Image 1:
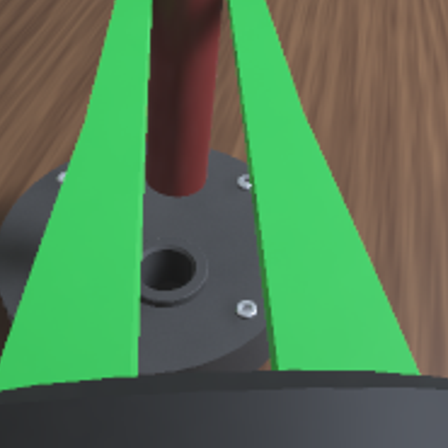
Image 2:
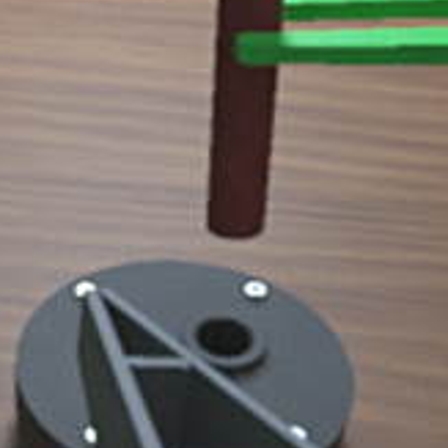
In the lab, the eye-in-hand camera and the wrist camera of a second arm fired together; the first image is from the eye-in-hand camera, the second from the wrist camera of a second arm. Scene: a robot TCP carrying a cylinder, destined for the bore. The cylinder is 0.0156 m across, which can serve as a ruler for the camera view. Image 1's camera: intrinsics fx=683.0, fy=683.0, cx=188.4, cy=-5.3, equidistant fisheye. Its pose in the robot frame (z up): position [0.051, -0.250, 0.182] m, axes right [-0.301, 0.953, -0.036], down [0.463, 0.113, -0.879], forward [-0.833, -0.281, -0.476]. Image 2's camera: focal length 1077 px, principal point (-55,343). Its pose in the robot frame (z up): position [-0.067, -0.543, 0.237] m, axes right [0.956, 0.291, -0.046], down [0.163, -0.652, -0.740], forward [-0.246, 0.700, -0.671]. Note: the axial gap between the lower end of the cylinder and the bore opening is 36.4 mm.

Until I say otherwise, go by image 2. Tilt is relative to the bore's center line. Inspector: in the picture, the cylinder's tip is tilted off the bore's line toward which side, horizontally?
Right
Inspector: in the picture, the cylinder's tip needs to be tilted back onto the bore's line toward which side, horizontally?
Left
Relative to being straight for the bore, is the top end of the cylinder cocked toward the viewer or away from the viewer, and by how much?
Away from the viewer, 4°
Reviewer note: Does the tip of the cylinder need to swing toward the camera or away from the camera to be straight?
The tip needs to swing 4° away from the camera.
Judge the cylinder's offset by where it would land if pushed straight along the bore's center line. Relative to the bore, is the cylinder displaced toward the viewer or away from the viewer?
Away from the viewer
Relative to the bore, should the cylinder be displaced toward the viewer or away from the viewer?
Toward the viewer
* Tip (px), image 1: (175,176)
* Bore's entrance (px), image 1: (165,267)
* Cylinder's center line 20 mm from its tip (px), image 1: (179,113)
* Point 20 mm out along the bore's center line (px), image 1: (160,221)
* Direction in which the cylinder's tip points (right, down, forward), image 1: [-0.06, 0.90, 0.43]
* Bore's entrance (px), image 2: (224,337)
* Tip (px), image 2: (235,225)
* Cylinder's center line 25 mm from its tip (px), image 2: (240,141)
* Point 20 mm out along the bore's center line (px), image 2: (233,283)
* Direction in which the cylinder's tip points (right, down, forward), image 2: [0.10, 0.80, 0.60]
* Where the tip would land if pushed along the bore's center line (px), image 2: (218,326)
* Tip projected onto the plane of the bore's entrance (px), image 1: (181,265)
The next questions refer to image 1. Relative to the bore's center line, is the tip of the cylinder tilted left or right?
Left
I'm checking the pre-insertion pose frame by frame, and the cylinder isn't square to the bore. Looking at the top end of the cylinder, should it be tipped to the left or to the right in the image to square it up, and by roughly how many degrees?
To the left, about 6°
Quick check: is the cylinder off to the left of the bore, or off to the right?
It's off to the right.
